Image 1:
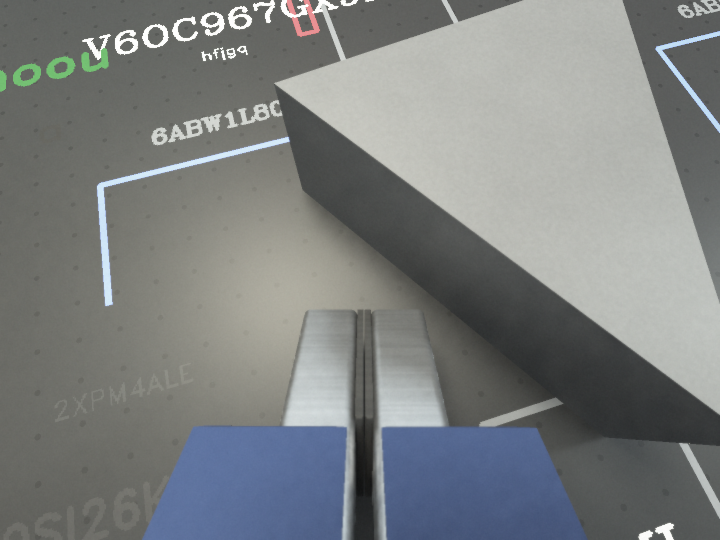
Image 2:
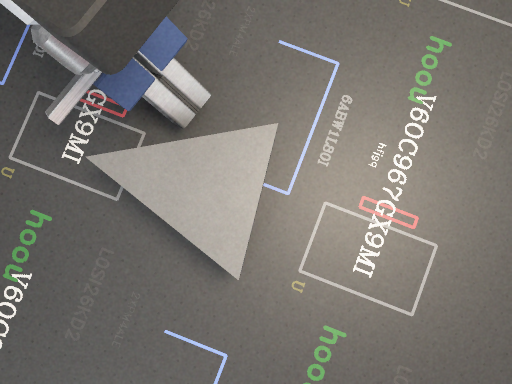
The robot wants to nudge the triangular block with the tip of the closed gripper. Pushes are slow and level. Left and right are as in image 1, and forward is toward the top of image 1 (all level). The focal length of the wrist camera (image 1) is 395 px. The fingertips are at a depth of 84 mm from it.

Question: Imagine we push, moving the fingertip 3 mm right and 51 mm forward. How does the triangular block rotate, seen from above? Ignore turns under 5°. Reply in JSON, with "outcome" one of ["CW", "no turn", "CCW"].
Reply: {"outcome": "CW"}
